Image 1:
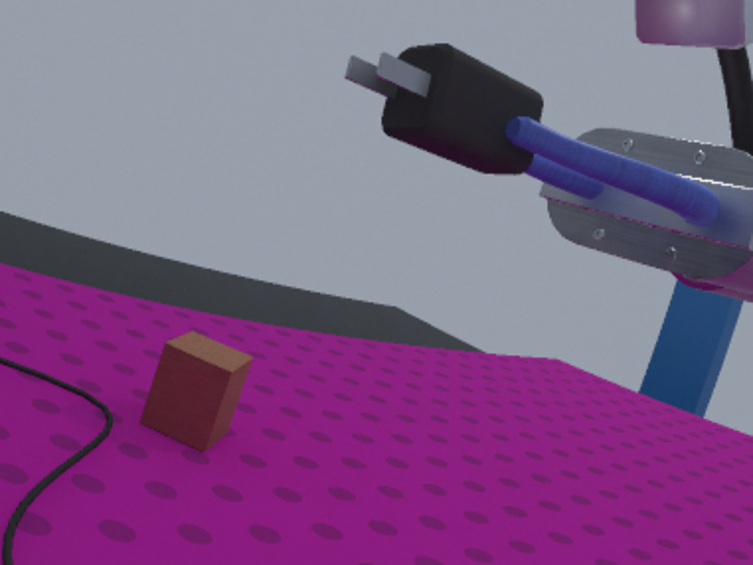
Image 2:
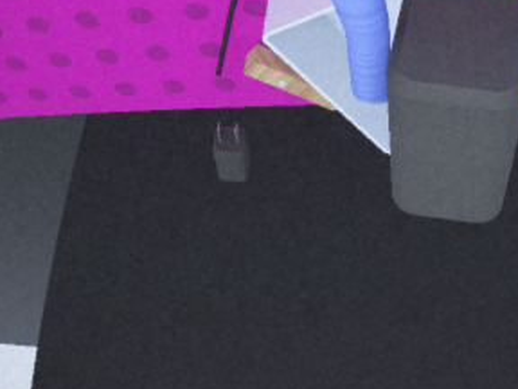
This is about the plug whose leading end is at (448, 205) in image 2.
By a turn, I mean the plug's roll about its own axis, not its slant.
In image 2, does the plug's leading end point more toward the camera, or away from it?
Away
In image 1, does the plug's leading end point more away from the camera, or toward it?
Toward
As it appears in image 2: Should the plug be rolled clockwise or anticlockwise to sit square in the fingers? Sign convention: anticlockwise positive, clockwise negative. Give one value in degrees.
9.3
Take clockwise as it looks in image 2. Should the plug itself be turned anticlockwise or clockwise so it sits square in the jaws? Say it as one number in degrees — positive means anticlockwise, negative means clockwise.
9.3
